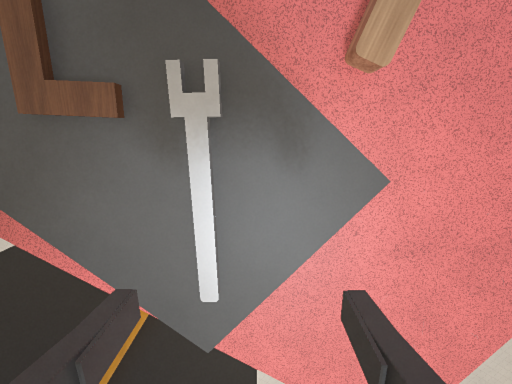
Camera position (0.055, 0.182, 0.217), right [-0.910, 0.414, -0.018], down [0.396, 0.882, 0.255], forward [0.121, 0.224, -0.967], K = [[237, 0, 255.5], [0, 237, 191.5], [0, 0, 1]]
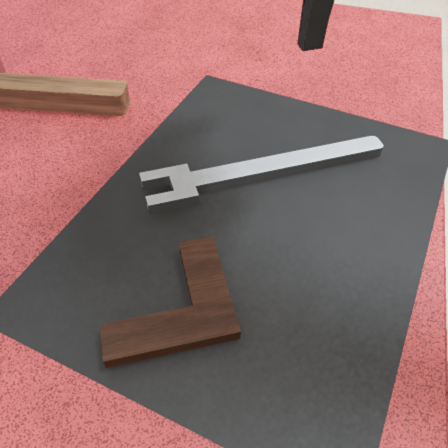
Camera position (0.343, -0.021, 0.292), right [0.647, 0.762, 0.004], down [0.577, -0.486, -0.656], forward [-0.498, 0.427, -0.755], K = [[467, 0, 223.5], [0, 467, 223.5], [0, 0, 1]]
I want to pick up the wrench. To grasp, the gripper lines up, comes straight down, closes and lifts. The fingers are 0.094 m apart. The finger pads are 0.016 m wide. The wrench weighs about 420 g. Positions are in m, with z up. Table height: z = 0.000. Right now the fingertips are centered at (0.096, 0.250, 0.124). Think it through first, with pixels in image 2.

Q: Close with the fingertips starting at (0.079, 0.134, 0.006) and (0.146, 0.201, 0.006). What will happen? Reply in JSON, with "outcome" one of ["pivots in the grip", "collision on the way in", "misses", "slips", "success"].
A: Open fingertips: (163, 179) and (269, 185)
Their height above the table: 0.006 m
Way in: a finger hits the wrench at (161, 177).
Answer: {"outcome": "collision on the way in"}
